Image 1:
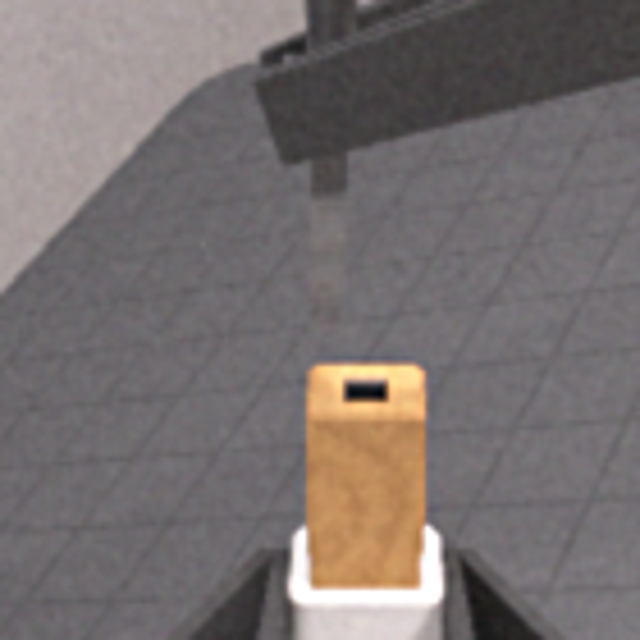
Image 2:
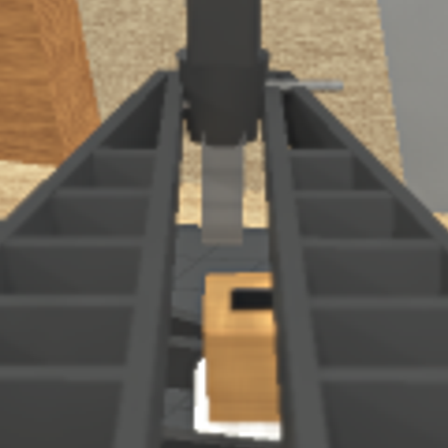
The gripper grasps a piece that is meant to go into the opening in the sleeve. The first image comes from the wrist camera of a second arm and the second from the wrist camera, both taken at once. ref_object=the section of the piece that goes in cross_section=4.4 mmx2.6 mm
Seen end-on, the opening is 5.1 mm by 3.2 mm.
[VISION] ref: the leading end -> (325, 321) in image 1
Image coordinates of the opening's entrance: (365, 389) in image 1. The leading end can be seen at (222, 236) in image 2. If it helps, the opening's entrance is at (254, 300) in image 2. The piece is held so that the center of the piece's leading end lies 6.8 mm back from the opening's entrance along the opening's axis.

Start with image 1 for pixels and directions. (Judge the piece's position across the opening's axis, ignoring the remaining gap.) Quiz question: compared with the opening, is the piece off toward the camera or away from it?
Toward it
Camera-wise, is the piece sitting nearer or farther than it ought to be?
nearer
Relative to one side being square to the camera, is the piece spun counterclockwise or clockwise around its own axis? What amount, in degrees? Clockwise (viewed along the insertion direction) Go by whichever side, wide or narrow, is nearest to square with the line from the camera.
Unclear from this view: probably between 5.0 degrees clockwise and 31.0 degrees counterclockwise. I'd look again from closer, or from another side.
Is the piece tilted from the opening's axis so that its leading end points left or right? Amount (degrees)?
Left, 1.5 degrees
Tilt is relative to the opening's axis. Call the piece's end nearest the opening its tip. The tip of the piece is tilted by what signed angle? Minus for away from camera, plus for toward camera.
+1.8°
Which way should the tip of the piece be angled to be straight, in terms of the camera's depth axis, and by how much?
Away from the camera, 1.8°
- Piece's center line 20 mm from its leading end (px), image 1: (330, 50)
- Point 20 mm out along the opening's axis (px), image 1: (365, 136)
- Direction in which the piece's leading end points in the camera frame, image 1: [-0.03, 0.92, 0.39]
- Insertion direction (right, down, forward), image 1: [0.00, 0.91, 0.42]
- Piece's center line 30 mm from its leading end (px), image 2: (223, 12)
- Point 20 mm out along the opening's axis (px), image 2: (251, 160)
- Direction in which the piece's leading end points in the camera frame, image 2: [0.00, 0.81, 0.59]
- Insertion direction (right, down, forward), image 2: [0.03, 0.82, 0.57]
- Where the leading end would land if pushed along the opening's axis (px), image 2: (224, 281)
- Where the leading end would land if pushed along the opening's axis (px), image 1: (326, 405)
